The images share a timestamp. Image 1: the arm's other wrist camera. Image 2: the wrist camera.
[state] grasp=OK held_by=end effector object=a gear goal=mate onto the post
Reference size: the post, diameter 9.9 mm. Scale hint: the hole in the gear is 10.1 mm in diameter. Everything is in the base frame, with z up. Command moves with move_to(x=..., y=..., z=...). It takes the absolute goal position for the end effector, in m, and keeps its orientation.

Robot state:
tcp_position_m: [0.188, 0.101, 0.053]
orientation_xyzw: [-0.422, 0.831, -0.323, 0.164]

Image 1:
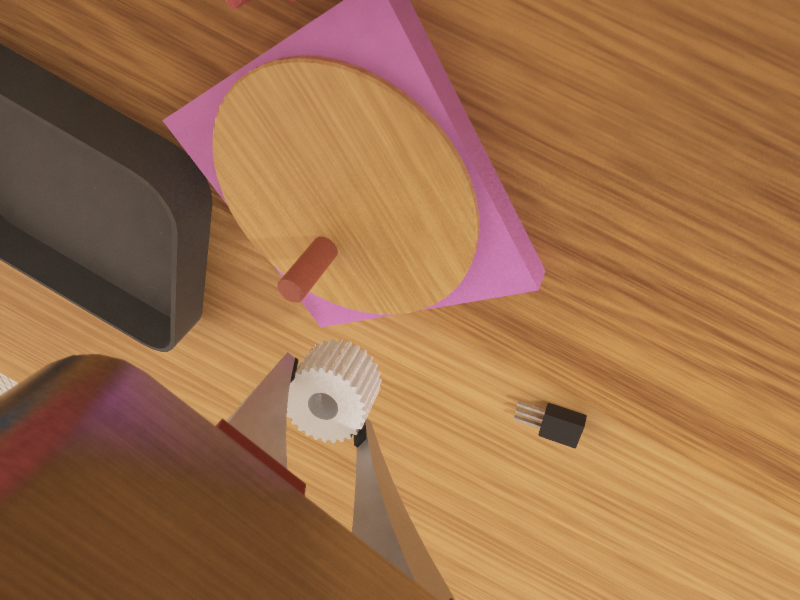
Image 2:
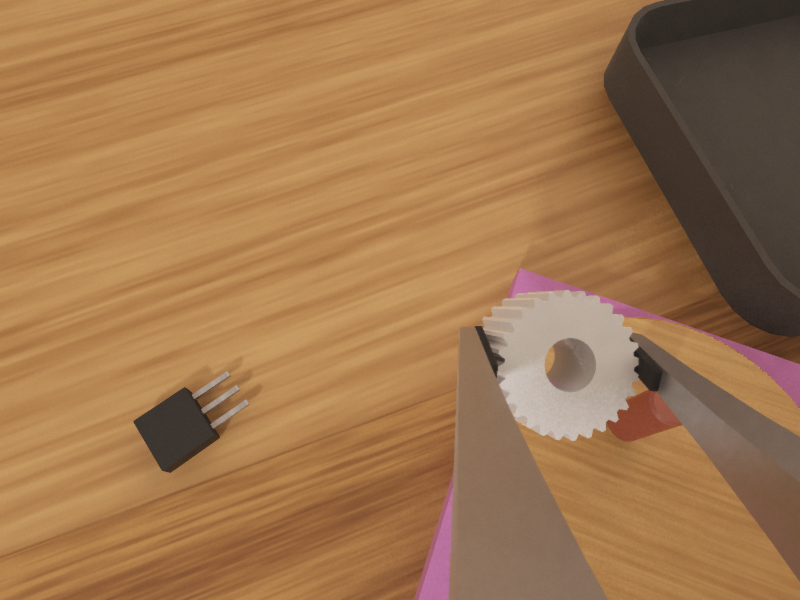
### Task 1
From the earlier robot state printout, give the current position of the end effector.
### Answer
[0.188, 0.101, 0.053]

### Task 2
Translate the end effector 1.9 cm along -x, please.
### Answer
move_to(x=0.169, y=0.101, z=0.053)
